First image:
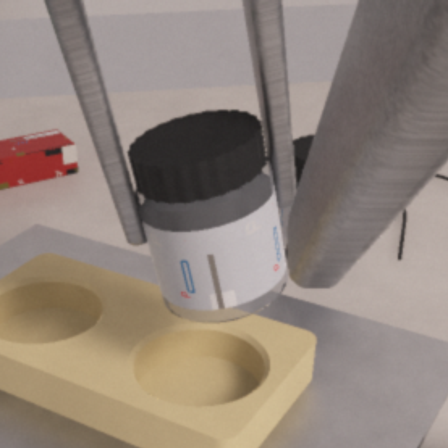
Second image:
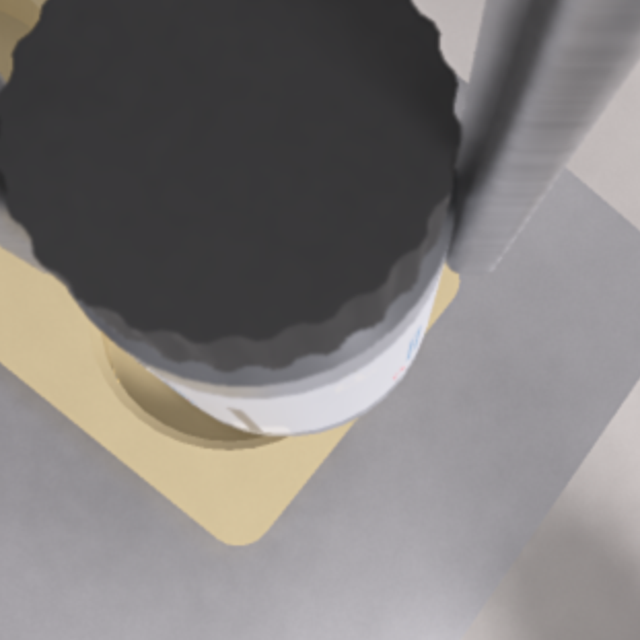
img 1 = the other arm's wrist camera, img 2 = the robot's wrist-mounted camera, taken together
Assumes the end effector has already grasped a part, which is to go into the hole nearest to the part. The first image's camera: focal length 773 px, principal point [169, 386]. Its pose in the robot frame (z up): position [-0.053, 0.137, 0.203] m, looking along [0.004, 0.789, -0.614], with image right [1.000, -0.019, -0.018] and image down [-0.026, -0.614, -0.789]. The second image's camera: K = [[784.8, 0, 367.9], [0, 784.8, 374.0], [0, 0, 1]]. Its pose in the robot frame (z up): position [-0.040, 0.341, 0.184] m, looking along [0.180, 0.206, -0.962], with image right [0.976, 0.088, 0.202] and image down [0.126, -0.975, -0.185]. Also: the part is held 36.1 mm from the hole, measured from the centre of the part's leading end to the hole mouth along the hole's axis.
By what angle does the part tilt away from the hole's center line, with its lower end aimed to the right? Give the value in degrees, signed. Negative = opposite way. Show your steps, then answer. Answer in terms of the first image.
Lower end at [225, 289]
50 mm back along its center line: [198, 158]
If it were straight, that would be at [229, 154]
The difference has a component of 31.5 px to the left
At about 3.13 px/mm, that's 31.5 / 3.13 = 10.1 mm
Its top leans asin(10.1 / 50) = 12° that way, so its lower end points to the right
Answer: 12
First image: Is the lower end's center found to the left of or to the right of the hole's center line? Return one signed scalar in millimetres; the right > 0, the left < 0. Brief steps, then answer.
Lower end at [225, 289], hole at [198, 361]
Gap along the axis ≈ 36.1 mm
Pushed straight in, it lands at [223, 370]
Its miss has a component of 24.5 px to the right
Scale that way ≈ 2.56 px/mm
Offset = 24.5 / 2.56 = 9.6 mm
Answer: 9.6
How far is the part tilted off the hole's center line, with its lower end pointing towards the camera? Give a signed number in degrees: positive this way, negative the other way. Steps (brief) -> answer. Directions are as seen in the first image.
If it were straight, the part would be seen about 59° from end-on
It's seen about 59° from end-on
Its top leans 59 - 59 = 0°
Answer: 0
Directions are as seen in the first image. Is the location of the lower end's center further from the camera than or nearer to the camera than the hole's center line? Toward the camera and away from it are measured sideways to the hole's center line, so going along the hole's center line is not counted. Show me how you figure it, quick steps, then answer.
The first image: lower end at [225, 289], hole at [198, 361]
The second image: lower end at [289, 300], hole at [230, 314]
Let g be the gap along the axis, d the offset away from the first image's camera, and s the offset to the right in the first image
s ≈ 9.5 mm
In the first image it looks 25.9 mm out along the axis: 0.81 g + 0.59 d - 0.01 s = 25.9
In the second image it looks 3.5 mm out along the axis: 0.26 g + 0.96 d - 0.07 s = 3.5
Solving: g = 36.0 mm, d = -5.4 mm
Answer: nearer
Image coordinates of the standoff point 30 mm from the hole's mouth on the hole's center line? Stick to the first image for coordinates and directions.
[199, 296]
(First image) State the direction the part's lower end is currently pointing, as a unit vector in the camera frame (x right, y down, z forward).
[0.22, 0.76, 0.61]
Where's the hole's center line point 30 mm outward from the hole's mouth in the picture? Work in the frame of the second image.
[236, 269]
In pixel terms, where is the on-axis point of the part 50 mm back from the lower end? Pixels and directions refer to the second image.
[241, 155]
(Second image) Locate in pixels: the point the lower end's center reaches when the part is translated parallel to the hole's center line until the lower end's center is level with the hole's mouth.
[271, 348]
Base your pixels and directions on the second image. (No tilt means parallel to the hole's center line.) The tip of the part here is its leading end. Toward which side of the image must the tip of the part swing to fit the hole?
Left
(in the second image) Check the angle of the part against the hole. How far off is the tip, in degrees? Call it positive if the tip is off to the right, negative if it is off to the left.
+12°
